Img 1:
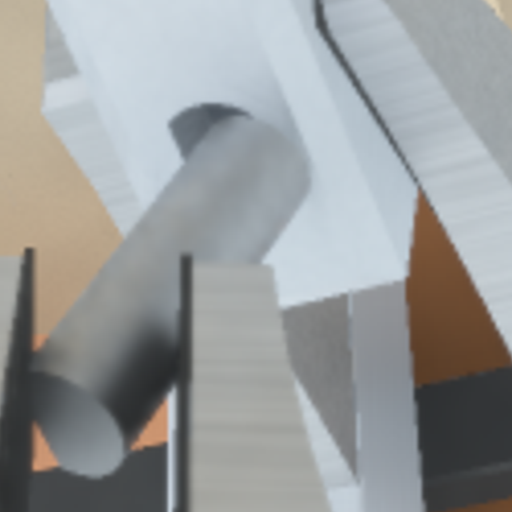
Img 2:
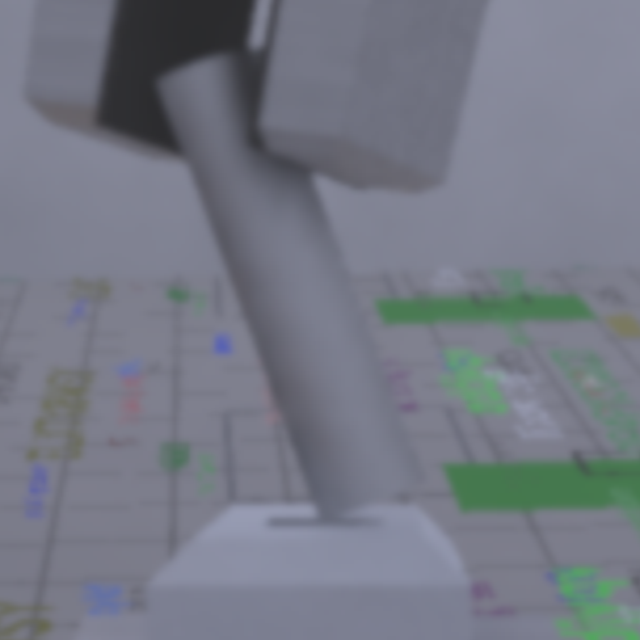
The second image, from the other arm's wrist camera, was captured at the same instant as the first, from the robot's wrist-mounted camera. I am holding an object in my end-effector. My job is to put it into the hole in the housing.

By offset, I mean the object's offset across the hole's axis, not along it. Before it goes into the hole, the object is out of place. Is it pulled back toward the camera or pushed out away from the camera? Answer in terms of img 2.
Pulled back
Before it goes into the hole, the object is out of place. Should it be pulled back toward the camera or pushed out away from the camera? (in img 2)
Pushed out
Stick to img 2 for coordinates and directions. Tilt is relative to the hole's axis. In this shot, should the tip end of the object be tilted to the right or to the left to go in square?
It should be tilted to the left.
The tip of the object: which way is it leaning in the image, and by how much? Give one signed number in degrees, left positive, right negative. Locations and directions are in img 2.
-21°
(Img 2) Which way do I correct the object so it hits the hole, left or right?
left
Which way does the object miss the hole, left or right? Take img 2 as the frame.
right
